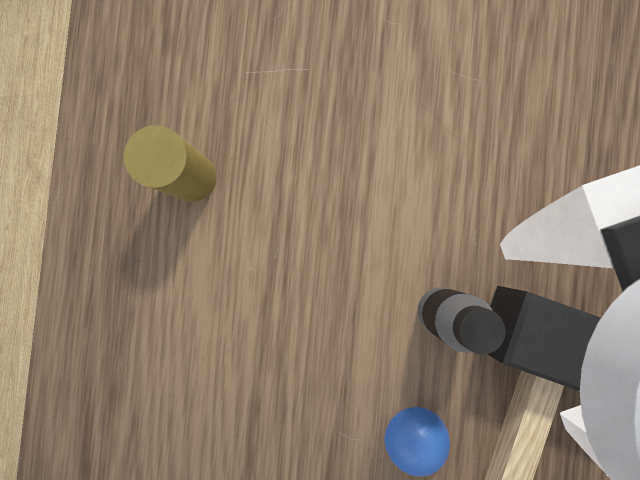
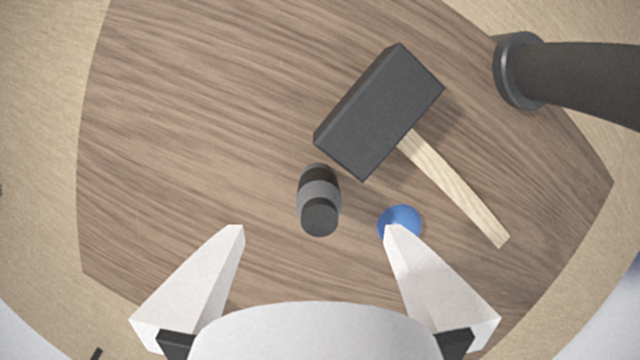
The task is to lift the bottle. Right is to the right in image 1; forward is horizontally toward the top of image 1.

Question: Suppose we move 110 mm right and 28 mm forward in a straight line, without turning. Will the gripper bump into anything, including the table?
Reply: No
